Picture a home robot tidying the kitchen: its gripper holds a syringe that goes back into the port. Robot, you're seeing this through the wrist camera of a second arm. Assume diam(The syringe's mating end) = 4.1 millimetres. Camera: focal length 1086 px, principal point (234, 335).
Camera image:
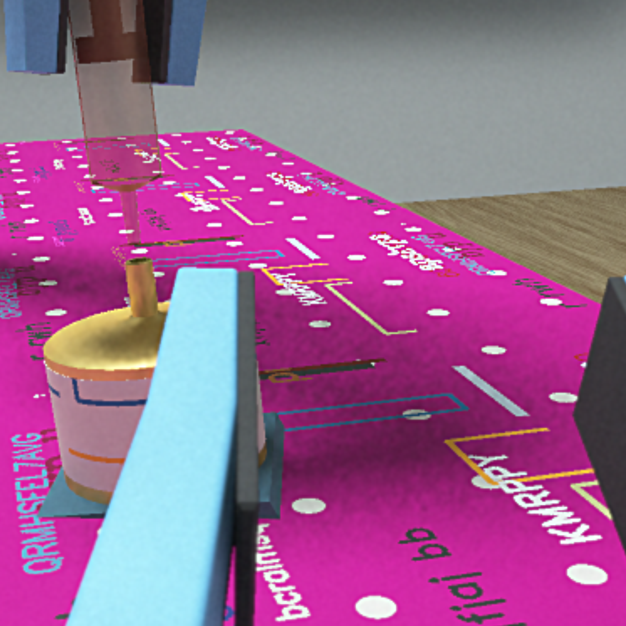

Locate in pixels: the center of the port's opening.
(138, 260)

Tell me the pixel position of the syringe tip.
(134, 243)

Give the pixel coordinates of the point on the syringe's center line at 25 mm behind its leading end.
(122, 146)

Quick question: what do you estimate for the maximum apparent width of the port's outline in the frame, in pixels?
17

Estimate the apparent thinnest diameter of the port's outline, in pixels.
4

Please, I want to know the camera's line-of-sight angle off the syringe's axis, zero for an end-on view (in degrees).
78

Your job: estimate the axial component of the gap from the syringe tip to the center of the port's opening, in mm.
5.8

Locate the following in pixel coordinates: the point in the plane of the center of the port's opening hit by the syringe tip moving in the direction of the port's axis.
(137, 265)

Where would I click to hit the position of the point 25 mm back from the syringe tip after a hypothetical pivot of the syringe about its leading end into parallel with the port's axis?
(120, 146)

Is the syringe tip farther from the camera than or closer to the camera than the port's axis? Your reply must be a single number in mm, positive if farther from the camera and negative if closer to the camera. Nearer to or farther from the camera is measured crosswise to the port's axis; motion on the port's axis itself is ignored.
-6.1

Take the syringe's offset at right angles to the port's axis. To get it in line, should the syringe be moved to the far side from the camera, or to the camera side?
To the far side from the camera, 6.1 mm.
